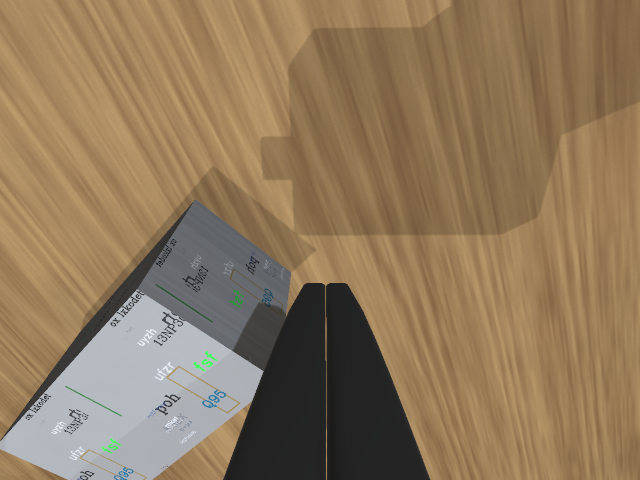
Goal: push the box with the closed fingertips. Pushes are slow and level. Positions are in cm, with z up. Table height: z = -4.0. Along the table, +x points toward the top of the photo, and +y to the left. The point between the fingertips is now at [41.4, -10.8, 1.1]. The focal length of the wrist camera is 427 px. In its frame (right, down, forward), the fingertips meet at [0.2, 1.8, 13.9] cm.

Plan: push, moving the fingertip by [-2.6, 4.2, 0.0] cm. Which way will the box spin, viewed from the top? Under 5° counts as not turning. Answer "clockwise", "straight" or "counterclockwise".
straight

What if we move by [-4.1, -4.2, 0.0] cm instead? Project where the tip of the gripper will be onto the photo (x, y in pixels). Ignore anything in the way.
[437, 386]

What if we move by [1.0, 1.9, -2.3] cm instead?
[272, 235]

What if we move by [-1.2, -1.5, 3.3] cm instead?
[382, 406]

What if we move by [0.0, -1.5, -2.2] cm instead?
[366, 260]

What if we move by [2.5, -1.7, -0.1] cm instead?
[383, 227]

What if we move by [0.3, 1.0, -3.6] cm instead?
[301, 236]

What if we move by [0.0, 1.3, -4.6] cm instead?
[294, 230]
